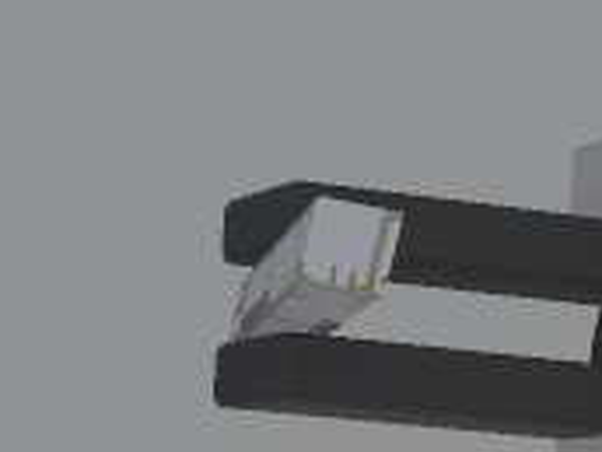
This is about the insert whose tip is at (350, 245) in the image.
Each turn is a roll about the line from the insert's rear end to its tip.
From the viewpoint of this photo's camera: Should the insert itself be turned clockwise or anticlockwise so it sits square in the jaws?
Anticlockwise
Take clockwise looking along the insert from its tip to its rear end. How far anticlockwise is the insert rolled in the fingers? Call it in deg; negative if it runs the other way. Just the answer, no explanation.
-10
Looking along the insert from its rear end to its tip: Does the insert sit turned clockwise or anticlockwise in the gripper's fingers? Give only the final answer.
Anticlockwise
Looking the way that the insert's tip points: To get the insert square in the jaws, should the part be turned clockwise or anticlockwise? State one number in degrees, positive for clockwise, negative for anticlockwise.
10
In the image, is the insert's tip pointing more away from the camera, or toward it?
Toward
